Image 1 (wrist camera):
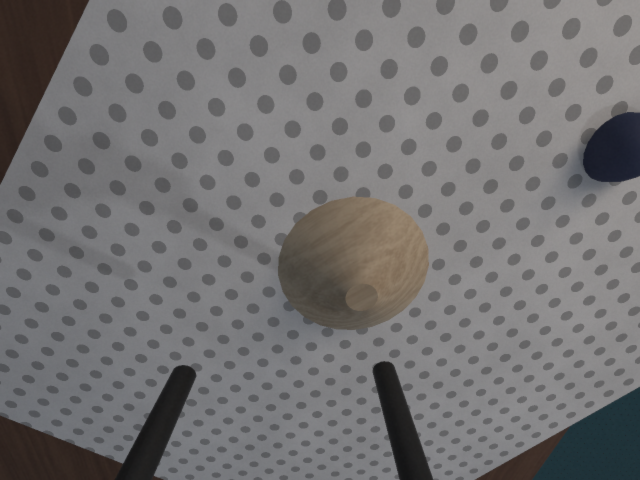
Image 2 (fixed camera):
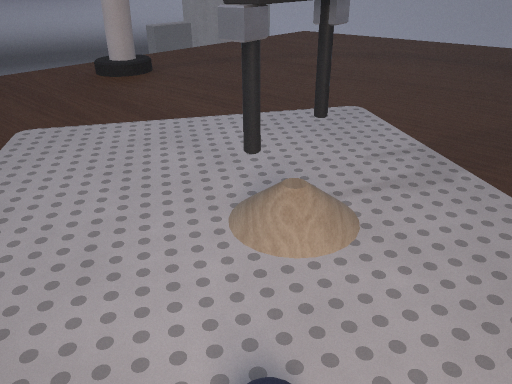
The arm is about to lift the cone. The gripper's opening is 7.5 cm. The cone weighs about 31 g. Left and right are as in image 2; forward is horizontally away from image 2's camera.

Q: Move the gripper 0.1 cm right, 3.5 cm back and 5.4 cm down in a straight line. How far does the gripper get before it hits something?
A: About 3.4 cm
